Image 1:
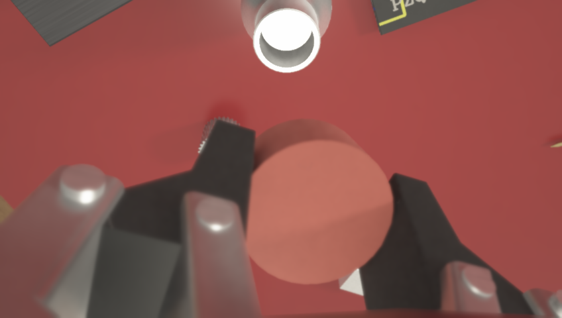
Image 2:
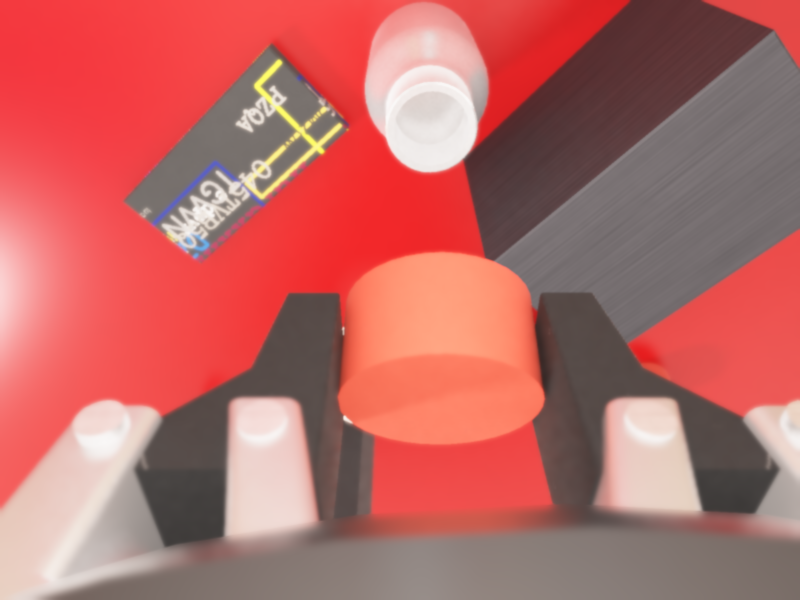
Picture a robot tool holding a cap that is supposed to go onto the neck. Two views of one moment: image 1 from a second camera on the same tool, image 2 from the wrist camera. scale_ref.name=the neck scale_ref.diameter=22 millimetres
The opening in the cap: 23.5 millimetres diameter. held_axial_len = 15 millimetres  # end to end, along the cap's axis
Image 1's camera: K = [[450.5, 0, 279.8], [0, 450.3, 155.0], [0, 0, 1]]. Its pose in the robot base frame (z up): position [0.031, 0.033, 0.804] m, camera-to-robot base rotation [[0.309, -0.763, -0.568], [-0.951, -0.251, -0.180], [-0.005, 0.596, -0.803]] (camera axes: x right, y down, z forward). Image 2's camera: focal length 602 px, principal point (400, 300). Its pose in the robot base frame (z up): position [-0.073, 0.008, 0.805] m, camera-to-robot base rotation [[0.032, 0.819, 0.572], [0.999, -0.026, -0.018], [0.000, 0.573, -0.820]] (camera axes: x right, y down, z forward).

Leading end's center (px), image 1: (301, 183)
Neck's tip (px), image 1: (286, 42)
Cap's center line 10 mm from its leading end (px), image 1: (311, 204)
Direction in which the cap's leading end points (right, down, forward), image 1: [-0.12, -0.31, 0.94]
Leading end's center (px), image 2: (437, 309)
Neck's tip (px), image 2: (431, 129)
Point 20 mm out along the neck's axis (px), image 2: (435, 161)
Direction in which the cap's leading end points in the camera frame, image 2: [0.02, -0.82, 0.58]
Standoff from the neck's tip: 71.6 mm
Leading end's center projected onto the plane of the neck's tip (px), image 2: (422, 135)
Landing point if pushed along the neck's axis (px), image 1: (294, 40)
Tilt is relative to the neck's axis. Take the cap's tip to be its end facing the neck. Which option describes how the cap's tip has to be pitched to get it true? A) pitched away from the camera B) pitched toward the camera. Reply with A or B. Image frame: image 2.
A
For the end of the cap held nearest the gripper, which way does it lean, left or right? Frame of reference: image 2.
left
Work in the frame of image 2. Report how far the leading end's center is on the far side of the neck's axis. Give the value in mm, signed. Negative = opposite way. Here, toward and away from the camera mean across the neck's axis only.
1.0
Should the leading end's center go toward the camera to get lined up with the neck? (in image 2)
Yes
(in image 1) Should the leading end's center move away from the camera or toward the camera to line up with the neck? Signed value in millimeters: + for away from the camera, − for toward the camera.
0.4
